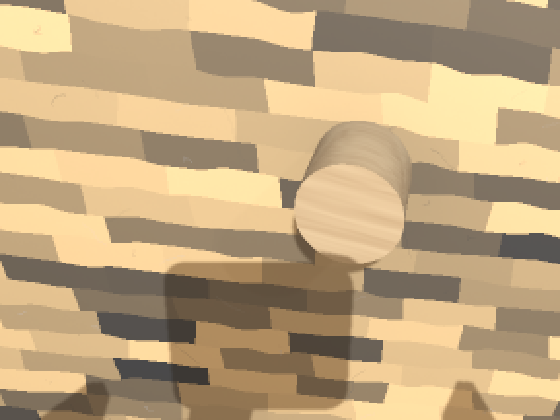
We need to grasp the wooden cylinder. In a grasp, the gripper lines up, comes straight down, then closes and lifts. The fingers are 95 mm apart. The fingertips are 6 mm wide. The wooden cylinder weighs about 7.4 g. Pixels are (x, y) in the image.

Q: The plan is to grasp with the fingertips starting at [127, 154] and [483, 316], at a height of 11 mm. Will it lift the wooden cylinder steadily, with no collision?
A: No
